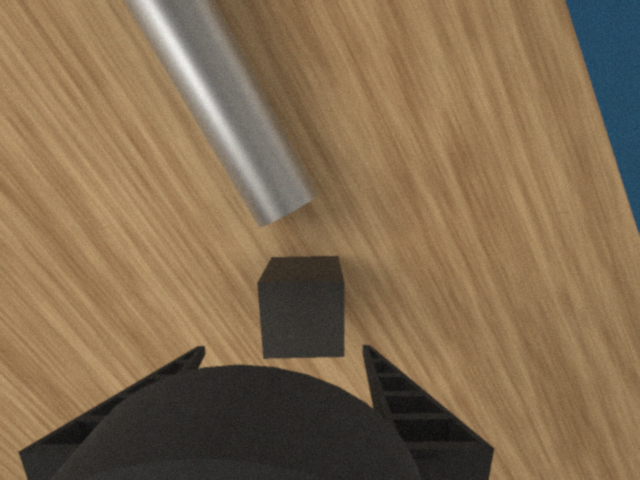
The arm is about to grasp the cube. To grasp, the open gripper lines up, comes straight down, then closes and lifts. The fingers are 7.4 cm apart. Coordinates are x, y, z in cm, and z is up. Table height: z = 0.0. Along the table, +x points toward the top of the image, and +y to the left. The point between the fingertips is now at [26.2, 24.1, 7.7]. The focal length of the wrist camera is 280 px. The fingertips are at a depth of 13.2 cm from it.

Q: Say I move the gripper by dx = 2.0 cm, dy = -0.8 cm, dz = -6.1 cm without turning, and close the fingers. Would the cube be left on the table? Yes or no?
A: No

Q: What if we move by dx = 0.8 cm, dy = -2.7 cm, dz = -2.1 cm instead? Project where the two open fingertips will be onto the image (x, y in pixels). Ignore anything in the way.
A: [270, 312] and [408, 311]

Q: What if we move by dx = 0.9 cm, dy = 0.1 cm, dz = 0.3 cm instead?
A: [198, 336] and [362, 335]
